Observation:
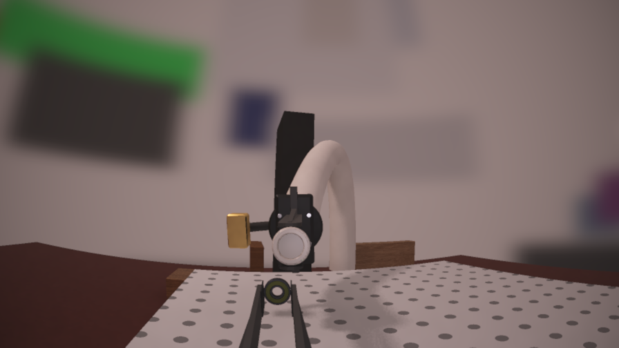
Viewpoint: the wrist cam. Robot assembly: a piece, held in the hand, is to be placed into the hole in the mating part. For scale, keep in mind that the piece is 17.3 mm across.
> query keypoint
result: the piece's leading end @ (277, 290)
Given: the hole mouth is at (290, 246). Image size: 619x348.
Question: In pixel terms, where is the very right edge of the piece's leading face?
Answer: (290, 290)
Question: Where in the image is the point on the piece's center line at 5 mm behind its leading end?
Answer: (277, 291)
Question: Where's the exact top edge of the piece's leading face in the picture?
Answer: (277, 277)
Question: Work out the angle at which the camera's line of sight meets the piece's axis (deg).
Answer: 11 degrees
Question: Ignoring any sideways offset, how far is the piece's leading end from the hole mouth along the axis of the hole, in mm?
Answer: Hard to tell from nearly end-on: probably 3 to 23 mm. A side view would help.
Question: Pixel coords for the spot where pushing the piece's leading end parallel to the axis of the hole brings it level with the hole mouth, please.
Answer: (278, 287)
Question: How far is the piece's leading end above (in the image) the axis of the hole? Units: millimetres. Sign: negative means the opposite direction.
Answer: -29
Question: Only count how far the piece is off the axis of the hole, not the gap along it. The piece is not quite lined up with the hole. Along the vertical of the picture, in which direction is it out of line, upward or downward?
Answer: Downward
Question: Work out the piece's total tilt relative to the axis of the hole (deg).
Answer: 4 degrees
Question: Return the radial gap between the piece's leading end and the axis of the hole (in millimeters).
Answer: 30 mm
